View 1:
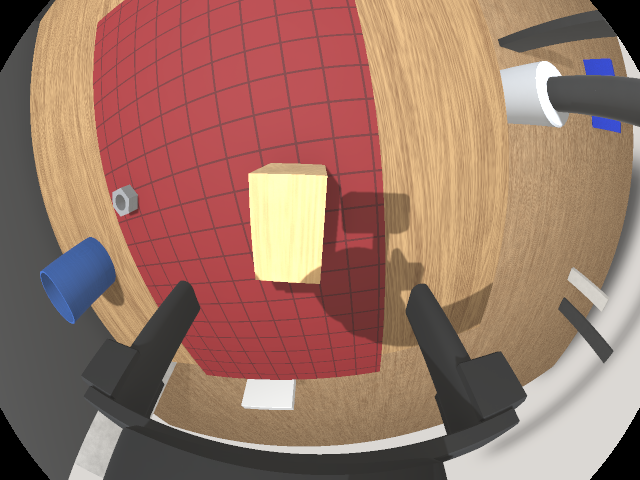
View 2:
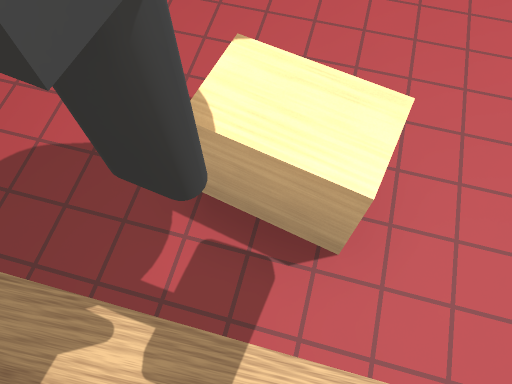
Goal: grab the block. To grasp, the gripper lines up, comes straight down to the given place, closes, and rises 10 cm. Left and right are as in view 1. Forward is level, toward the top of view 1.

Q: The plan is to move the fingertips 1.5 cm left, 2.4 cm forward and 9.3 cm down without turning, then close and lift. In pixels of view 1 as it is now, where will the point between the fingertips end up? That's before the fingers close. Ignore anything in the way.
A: [287, 199]

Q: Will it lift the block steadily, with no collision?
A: Yes

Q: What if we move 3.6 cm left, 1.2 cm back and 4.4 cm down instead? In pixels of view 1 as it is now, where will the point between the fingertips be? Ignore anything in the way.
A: [251, 272]

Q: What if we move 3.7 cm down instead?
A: [303, 262]

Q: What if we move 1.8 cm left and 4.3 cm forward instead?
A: [246, 216]

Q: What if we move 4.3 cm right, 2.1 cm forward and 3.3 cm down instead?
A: [378, 234]

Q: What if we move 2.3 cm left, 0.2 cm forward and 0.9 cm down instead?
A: [253, 287]

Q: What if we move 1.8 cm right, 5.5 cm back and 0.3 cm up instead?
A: [333, 371]

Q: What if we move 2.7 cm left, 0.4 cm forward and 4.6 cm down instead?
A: [262, 251]
